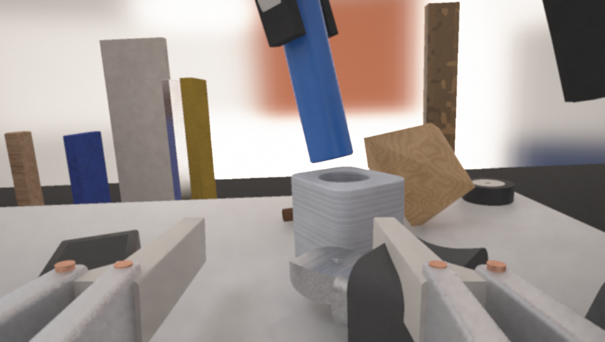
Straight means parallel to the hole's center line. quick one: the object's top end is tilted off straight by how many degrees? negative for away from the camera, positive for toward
-7.3°
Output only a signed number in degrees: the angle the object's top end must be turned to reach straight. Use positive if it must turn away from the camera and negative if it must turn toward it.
-7.3
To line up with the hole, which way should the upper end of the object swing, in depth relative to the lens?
Toward the lens
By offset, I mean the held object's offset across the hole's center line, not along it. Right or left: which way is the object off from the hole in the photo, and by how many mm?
Left, 6.2 mm
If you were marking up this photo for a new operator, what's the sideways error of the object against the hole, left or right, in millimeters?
Left, 6.2 mm
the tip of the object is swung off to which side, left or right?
right
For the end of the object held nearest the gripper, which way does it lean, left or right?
left
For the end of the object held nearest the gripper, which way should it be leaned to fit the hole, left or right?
right
